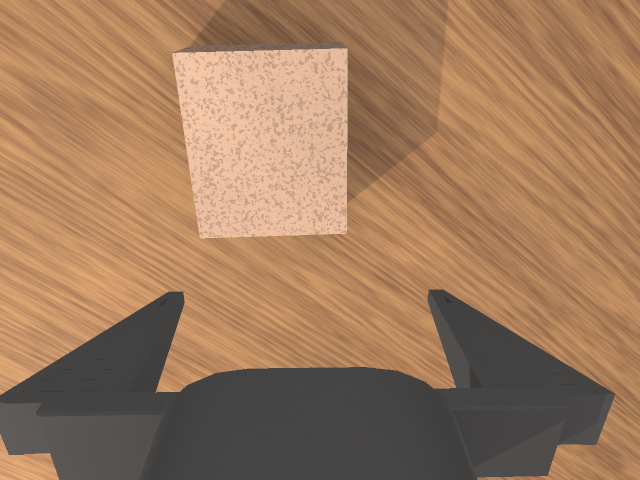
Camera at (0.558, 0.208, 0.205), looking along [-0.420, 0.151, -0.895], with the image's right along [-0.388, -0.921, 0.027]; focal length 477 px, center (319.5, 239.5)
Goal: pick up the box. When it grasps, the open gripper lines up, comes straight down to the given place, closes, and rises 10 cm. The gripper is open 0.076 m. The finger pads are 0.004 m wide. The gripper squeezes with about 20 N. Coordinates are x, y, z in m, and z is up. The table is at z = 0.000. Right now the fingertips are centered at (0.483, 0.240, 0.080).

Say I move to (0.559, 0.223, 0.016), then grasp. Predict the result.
The fingers miss it, and close on air.
